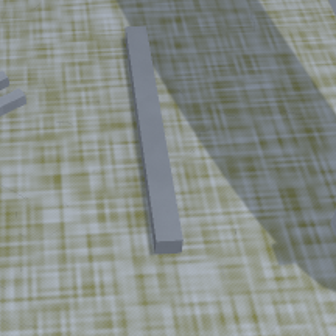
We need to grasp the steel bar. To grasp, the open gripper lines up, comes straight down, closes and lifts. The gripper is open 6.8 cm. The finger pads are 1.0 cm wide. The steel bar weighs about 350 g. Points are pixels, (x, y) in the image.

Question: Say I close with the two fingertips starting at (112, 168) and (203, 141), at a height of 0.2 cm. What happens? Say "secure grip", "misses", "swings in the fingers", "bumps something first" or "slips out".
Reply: swings in the fingers
